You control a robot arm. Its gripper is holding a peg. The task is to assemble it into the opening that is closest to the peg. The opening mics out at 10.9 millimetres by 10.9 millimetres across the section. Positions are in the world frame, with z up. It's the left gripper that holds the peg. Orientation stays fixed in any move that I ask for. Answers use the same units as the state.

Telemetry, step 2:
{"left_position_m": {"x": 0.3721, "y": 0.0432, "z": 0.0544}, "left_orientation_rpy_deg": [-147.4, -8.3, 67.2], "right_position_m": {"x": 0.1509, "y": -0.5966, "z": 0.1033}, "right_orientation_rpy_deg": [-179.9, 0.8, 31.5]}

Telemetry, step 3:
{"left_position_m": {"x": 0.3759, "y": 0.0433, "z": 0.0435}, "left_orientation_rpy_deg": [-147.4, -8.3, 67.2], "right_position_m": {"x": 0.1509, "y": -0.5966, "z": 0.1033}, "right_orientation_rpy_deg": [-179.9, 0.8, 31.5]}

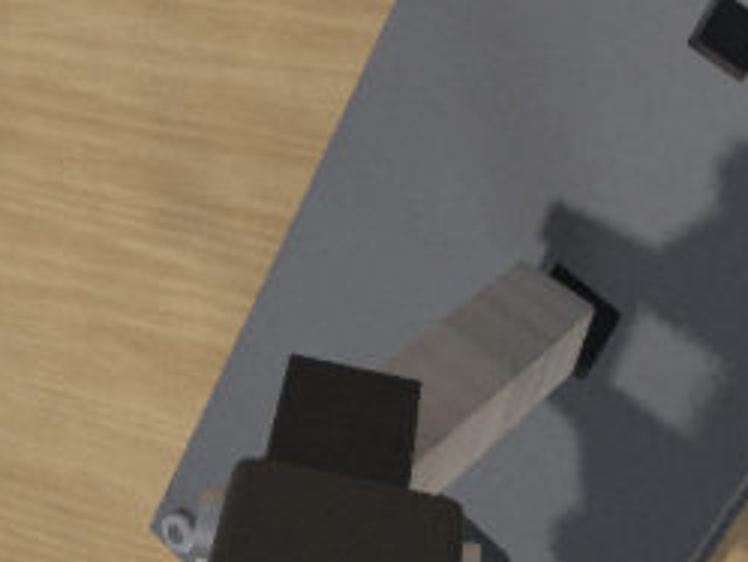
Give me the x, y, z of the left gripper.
{"x": 0.3759, "y": 0.0433, "z": 0.0435}

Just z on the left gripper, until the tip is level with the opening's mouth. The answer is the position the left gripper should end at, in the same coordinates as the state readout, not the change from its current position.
{"x": 0.3759, "y": 0.0433, "z": 0.0392}
